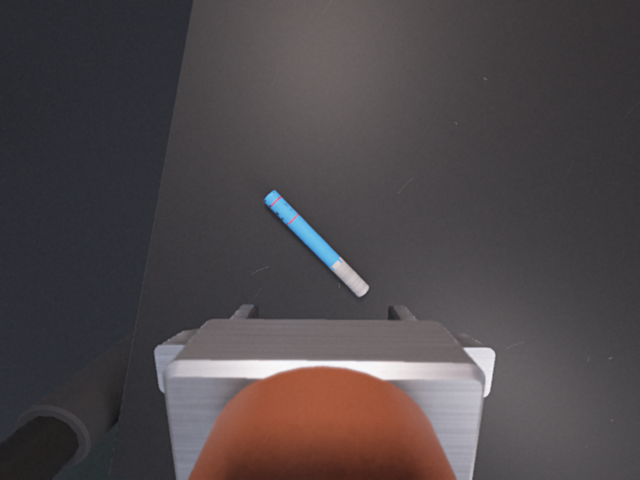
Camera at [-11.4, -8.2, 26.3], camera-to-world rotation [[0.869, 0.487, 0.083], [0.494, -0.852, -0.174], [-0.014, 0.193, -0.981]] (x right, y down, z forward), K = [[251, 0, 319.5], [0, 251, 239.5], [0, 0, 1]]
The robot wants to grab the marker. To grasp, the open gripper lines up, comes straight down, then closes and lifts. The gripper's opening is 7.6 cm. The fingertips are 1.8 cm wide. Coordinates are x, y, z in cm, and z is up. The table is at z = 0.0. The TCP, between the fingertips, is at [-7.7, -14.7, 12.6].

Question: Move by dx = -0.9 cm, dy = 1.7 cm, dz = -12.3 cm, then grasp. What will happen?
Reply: It's held firmly, and lifts cleanly.

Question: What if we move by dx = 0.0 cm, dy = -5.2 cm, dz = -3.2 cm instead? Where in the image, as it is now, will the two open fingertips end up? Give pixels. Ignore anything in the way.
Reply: [238, 352] and [339, 353]

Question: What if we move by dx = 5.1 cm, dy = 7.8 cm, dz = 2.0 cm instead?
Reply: [416, 259] and [577, 260]
